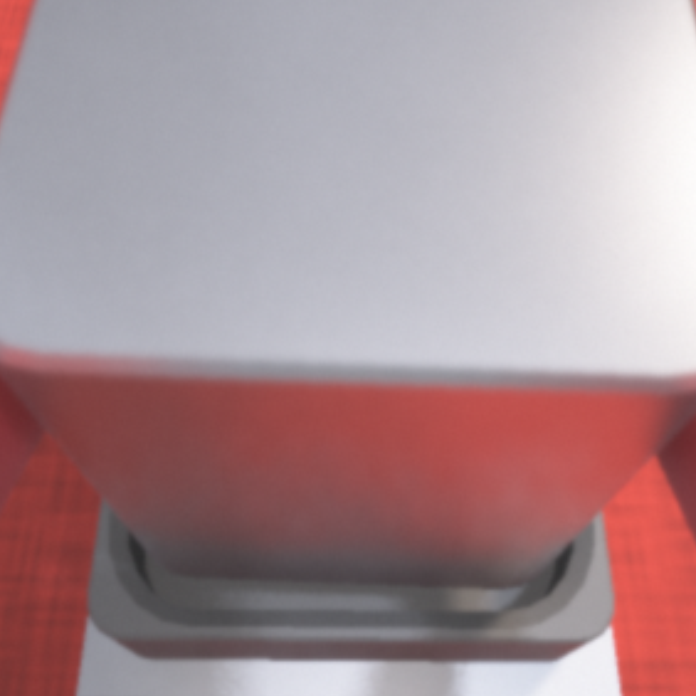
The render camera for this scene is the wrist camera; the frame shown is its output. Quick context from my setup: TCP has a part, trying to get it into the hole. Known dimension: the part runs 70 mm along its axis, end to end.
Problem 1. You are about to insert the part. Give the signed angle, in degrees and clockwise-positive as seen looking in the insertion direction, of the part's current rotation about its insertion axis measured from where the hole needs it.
+1.6°
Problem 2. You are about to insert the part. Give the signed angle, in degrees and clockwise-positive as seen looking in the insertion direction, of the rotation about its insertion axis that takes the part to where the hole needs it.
-1.6°
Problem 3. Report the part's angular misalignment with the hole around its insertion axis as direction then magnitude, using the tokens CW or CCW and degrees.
CW 1.6
